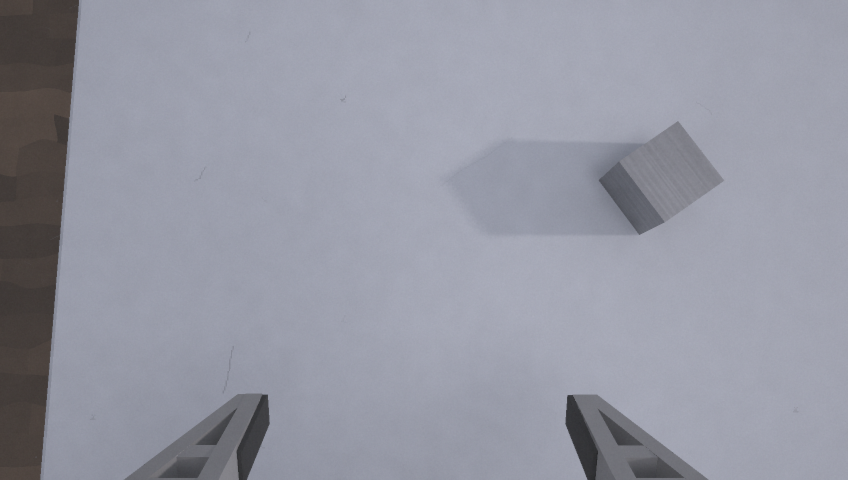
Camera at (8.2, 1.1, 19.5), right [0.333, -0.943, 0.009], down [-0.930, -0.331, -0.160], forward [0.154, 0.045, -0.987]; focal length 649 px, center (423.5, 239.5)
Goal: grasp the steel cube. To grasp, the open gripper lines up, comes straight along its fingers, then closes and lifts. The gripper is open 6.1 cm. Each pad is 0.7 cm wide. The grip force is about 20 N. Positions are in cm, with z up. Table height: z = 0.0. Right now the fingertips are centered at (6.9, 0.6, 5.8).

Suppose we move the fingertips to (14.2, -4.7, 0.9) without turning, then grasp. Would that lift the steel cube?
No

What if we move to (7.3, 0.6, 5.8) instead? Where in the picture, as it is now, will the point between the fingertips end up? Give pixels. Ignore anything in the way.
(423, 393)

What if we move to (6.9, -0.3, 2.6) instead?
(453, 409)
